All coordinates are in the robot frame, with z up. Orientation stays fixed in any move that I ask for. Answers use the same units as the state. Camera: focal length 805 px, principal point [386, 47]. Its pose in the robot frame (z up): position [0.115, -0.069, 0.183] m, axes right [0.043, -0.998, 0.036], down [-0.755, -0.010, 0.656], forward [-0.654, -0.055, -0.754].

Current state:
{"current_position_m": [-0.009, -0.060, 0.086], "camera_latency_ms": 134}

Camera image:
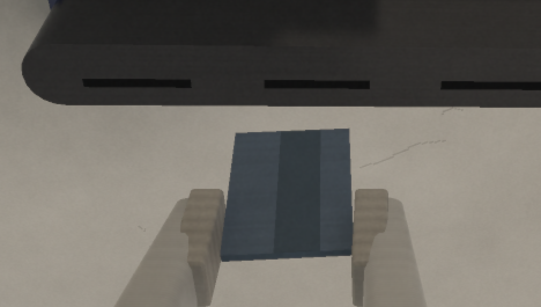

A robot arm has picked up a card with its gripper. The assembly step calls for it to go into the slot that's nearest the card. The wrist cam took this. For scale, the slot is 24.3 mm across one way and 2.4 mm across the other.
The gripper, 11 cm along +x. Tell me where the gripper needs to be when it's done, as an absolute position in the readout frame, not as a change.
[0.101, -0.060, 0.086]
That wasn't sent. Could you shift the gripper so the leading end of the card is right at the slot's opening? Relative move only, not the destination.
[-0.002, -0.005, -0.018]
